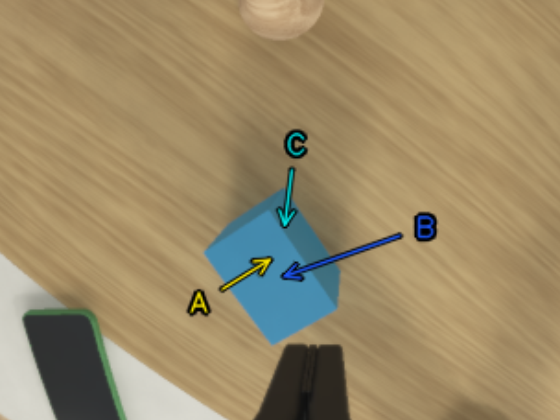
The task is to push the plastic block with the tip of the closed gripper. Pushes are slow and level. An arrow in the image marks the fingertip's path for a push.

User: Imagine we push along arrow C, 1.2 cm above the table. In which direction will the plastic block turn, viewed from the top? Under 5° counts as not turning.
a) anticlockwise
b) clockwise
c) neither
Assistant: a
